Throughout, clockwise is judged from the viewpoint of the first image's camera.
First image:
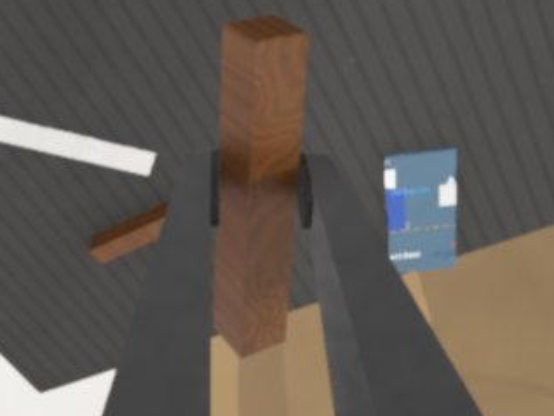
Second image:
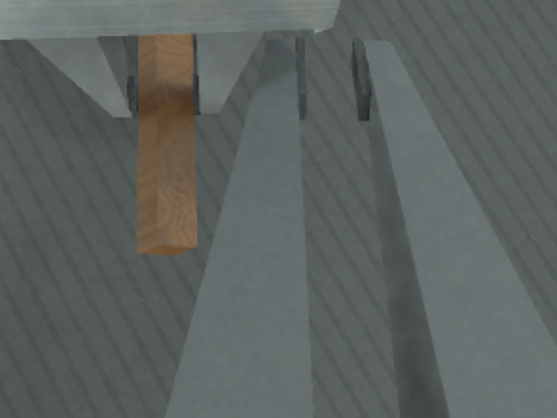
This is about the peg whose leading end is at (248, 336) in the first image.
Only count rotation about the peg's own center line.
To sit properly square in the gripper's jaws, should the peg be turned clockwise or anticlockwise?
clockwise
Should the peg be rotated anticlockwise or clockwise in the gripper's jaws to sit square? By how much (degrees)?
clockwise, 30 deg
